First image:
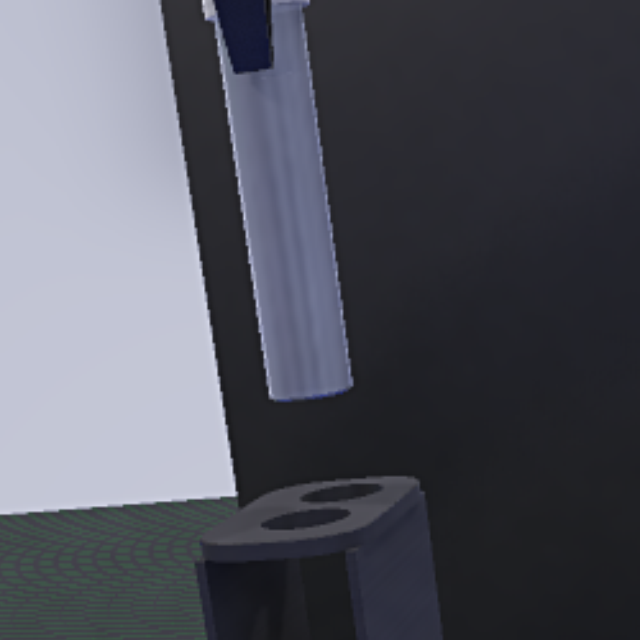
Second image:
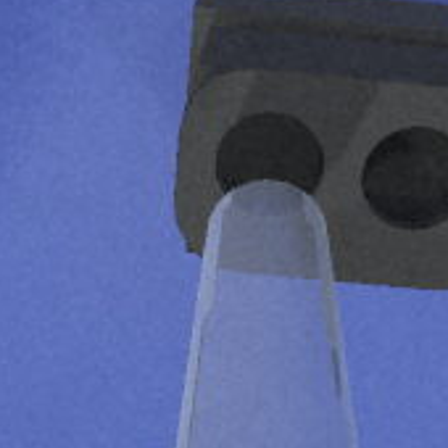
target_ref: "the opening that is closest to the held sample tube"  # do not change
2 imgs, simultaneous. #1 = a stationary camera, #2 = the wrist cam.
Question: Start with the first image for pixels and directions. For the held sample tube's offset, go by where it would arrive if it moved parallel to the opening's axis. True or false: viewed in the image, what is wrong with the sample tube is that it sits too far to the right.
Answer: False

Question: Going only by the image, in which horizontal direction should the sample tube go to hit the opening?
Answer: Rightward
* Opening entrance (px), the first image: (341, 492)
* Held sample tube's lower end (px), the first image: (311, 394)
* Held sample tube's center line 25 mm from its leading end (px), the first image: (300, 312)
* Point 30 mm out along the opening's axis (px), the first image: (328, 396)
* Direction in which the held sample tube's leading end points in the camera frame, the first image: [0.14, 0.95, 0.27]
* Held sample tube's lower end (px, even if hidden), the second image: (267, 234)
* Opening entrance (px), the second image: (269, 165)
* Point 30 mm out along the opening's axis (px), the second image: (270, 210)
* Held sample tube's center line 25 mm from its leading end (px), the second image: (267, 284)
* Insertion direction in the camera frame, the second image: [0.00, -0.37, 0.93]
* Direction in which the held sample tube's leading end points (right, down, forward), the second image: [0.00, -0.37, 0.93]
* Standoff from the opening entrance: 31.2 mm
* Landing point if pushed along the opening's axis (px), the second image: (267, 185)
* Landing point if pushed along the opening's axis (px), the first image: (325, 494)

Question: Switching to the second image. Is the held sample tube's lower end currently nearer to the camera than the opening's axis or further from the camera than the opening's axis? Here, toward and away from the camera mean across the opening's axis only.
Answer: Further
